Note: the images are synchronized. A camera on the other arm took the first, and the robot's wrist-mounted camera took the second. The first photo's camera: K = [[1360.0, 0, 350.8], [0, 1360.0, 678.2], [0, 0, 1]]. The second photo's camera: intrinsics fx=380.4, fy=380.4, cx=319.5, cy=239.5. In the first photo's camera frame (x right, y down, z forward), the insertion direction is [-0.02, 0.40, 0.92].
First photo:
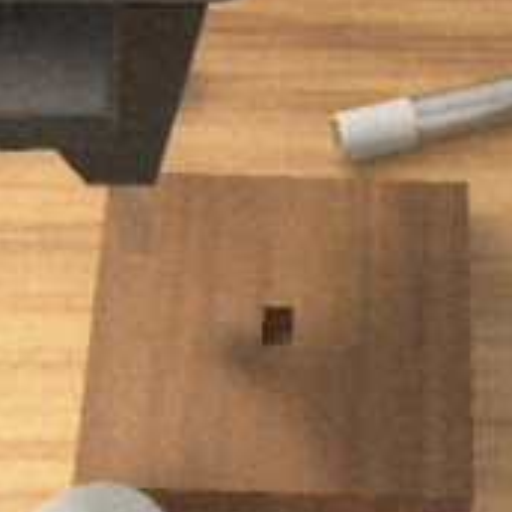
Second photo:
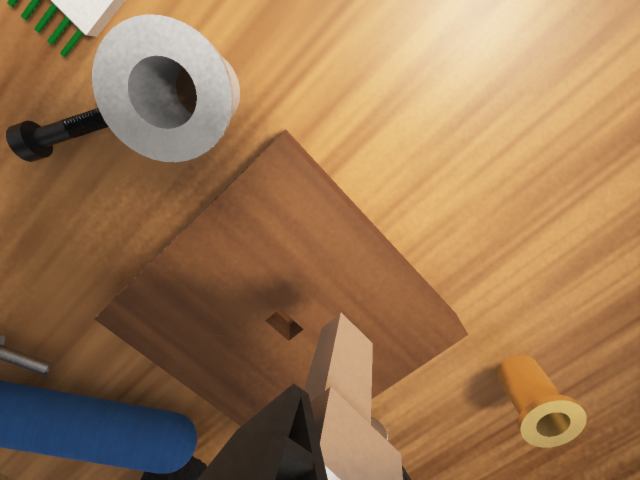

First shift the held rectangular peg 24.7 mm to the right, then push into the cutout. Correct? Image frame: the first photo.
No. Tilt the held rectangular peg's tail end 11.0° away from the viewer, pivoting on its tip. Roll it 3.2° clockwise, as seen from its tail end. Then make that move, and slide it straight in.
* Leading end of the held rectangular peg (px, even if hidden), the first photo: [137, 231]
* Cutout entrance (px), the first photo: [277, 325]
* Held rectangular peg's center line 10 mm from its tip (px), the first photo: [131, 200]
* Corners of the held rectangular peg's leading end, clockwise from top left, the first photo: [125, 210], [149, 210], [149, 251], [124, 251]
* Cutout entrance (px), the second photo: [284, 325]
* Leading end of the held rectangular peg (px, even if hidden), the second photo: [347, 334]
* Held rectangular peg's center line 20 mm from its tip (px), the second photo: [337, 401]
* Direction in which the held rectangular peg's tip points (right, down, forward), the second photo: [0.14, -0.27, 0.95]
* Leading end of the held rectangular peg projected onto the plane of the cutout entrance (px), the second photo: [340, 267]
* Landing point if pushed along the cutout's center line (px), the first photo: [155, 335]
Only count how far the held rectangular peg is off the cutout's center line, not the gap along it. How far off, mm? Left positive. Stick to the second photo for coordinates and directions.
-15.0 mm
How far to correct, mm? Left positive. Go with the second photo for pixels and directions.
15.0 mm
